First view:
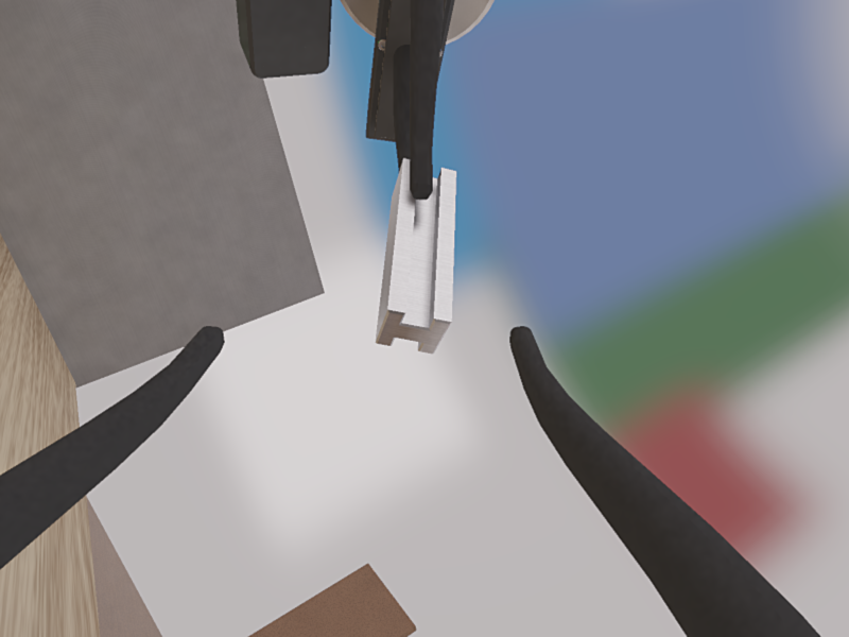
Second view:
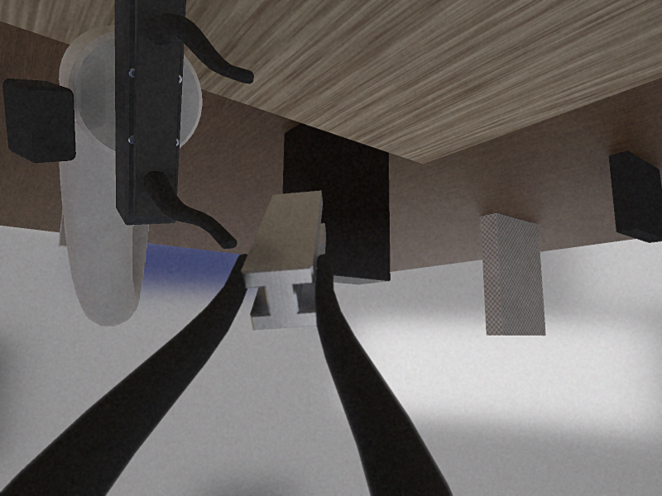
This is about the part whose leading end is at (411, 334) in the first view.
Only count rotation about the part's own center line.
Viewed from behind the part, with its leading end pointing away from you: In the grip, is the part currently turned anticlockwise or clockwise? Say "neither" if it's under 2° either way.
anticlockwise
